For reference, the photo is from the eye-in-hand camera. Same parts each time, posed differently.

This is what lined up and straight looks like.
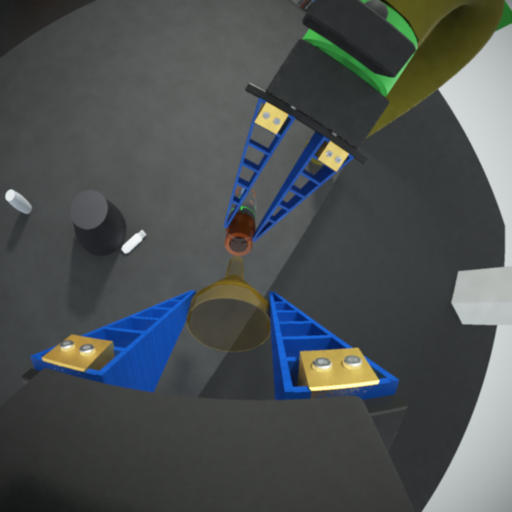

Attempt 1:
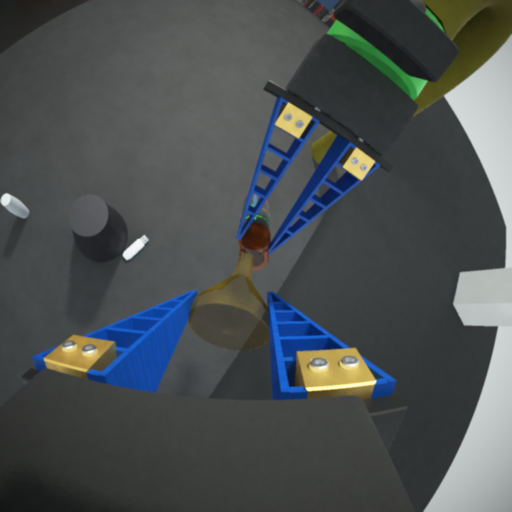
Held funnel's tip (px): (247, 257)
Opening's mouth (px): (253, 258)
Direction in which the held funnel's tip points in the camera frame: [0.14, -0.64, 0.75]

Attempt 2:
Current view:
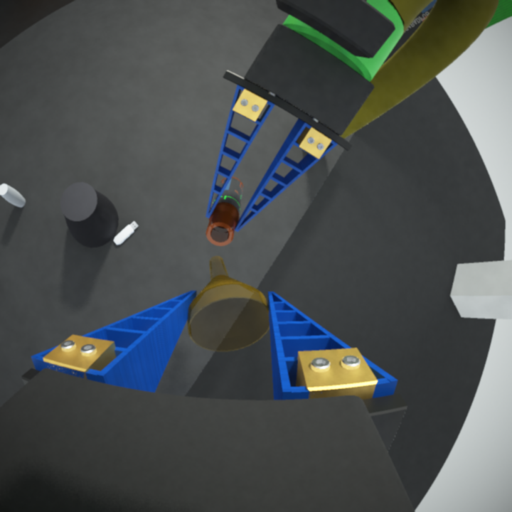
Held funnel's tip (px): (216, 261)
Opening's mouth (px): (219, 234)
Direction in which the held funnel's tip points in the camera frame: [-0.25, -0.56, 0.79]

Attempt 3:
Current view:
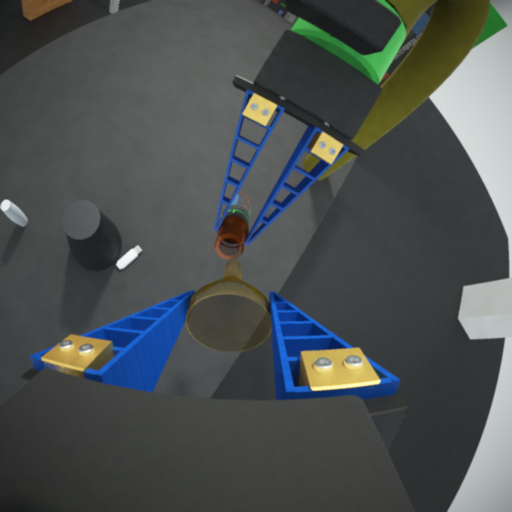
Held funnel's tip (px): (233, 264)
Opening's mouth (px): (229, 247)
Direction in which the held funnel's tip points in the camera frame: [-0.03, -0.51, 0.86]

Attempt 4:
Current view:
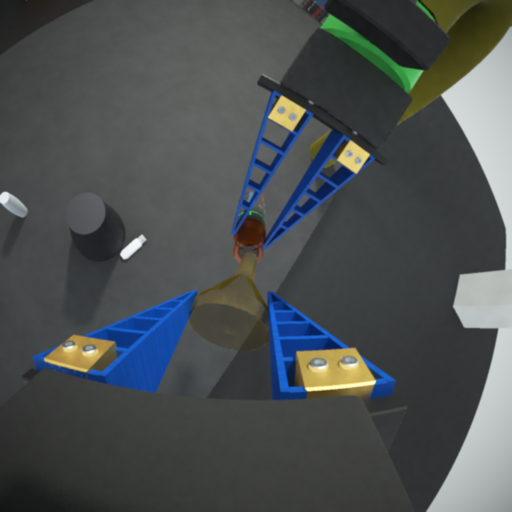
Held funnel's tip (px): (250, 257)
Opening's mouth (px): (248, 253)
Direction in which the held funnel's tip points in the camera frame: [0.18, -0.64, 0.74]

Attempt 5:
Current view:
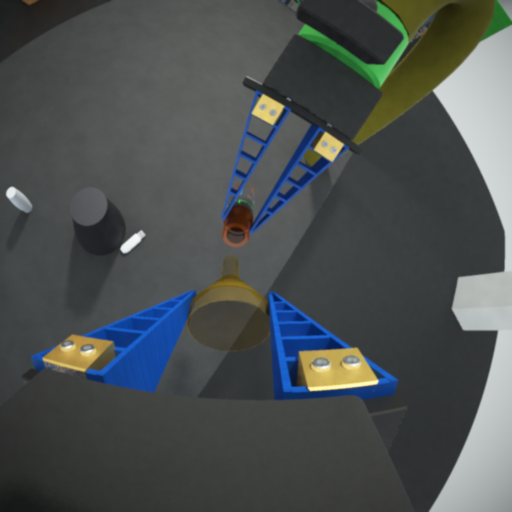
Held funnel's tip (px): (230, 260)
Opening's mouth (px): (235, 235)
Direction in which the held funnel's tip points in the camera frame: [-0.06, -0.59, 0.80]
